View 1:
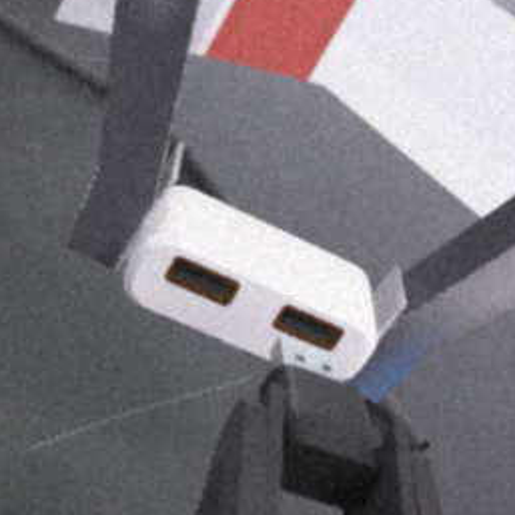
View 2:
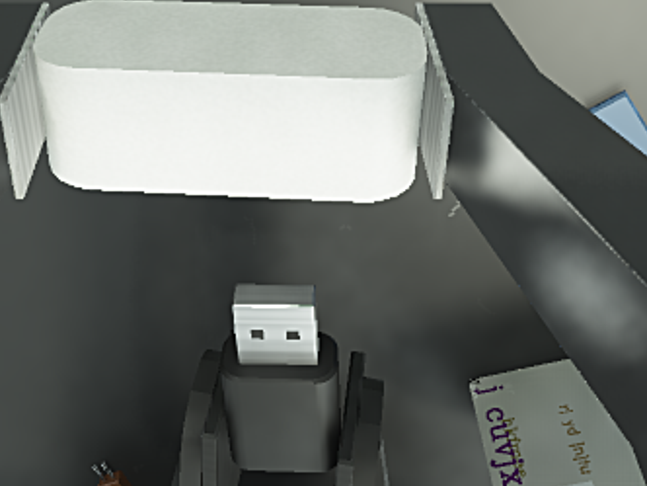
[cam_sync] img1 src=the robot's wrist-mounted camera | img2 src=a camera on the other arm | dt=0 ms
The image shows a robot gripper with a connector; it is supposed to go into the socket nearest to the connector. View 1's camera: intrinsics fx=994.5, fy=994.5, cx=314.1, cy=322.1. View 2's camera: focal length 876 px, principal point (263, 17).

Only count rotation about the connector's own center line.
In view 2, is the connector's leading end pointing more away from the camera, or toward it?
toward

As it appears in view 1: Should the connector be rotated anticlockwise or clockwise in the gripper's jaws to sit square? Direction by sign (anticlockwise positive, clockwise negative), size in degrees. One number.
6

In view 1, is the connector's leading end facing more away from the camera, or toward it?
away
